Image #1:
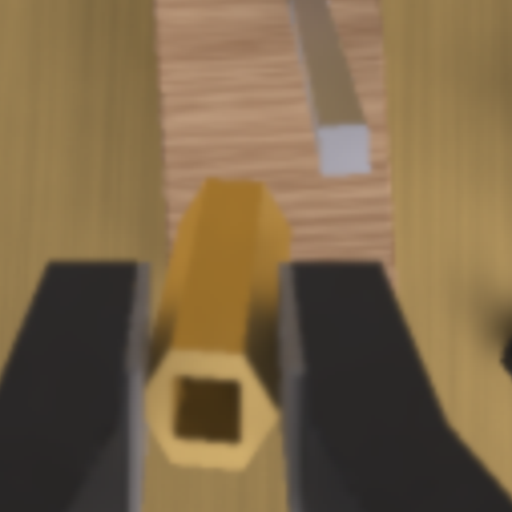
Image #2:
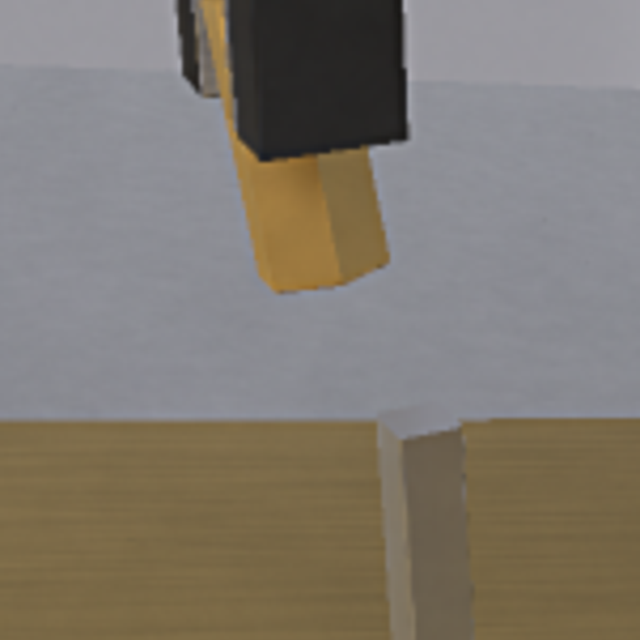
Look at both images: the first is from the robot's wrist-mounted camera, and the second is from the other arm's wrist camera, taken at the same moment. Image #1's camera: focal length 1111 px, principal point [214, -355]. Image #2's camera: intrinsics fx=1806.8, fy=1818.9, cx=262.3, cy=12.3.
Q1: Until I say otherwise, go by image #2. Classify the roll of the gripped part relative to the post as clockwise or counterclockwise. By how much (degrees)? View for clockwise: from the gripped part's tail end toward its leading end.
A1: clockwise, 3°
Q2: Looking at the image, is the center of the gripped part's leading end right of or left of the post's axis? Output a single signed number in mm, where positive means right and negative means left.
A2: -8
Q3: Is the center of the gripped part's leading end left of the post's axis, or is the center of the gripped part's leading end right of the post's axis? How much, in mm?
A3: left, 8 mm
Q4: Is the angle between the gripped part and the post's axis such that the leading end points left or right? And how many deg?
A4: right, 7°
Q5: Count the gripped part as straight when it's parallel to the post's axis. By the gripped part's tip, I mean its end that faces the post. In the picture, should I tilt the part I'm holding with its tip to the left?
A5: Yes
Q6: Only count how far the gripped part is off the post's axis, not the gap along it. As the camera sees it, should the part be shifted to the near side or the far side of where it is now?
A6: the near side
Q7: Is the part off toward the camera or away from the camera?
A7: away from the camera
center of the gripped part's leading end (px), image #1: [235, 224]
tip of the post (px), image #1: [344, 150]
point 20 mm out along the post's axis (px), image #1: [365, 231]
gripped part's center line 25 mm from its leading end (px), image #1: [211, 380]
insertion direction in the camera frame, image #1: [0.00, 0.00, 1.00]
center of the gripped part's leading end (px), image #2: [324, 271]
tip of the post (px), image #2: [418, 419]
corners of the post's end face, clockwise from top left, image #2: [374, 413], [437, 400], [464, 426], [399, 440]
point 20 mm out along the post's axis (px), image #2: [405, 212]
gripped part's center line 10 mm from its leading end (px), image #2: [304, 173]
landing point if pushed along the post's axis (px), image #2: [331, 370]
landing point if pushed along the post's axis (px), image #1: [233, 183]
